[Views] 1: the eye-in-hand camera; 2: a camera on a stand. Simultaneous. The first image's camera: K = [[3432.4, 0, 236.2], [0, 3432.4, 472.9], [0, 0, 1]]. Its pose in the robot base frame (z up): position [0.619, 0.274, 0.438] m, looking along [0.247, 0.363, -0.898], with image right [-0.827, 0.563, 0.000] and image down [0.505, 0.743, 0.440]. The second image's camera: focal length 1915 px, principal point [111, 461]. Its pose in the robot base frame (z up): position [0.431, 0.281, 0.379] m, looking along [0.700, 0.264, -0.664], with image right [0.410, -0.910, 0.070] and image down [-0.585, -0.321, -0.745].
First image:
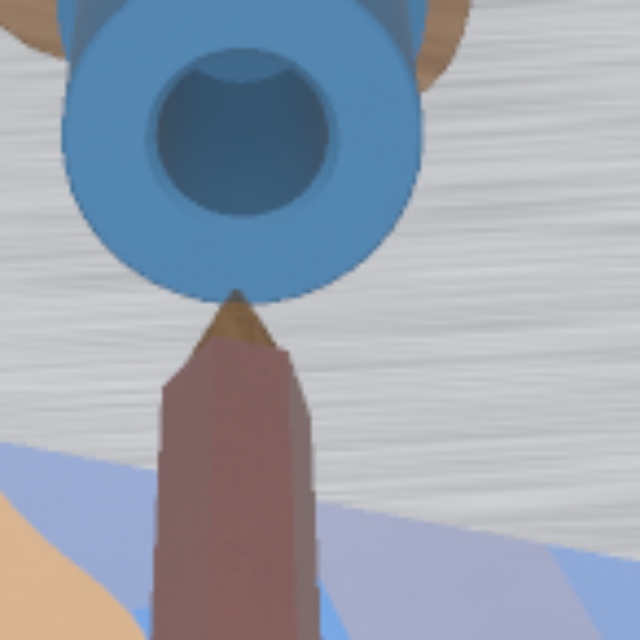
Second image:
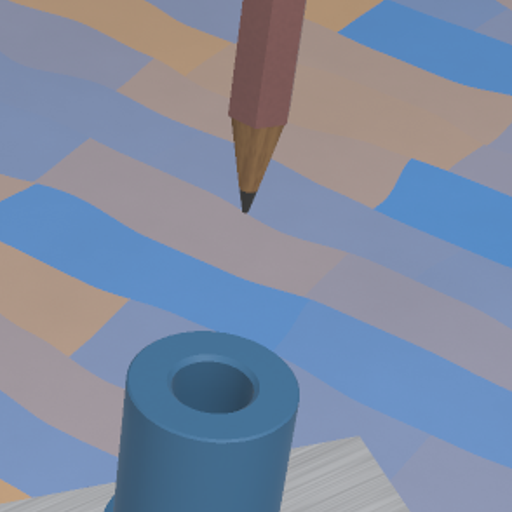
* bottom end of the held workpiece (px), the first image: [236, 296]
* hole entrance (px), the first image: [242, 140]
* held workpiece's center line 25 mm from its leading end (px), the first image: [236, 445]
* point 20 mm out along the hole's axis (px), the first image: [242, 232]
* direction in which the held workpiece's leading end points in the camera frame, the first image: [0.00, -0.44, 0.90]
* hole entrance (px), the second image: [213, 383]
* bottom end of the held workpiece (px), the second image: [245, 211]
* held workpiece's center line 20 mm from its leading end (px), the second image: [260, 101]
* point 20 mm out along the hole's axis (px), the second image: [226, 289]
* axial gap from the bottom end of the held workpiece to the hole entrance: 36.1 mm
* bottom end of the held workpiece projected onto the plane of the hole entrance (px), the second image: [220, 387]
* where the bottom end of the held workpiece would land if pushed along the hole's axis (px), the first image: [236, 122]

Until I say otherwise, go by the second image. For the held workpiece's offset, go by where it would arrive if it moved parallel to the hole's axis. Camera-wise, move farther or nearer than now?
Farther

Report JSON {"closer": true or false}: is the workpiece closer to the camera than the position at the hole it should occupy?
{"closer": true}

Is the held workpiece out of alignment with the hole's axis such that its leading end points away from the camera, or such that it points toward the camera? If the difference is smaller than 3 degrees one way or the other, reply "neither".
neither

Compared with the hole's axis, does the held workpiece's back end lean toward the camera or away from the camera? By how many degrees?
0 degrees

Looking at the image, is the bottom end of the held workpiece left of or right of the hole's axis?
right

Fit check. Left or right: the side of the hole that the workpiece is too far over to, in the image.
Right

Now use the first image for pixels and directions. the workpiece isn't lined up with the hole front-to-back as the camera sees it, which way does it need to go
back, away from the camera

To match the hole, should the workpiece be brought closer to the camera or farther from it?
Farther
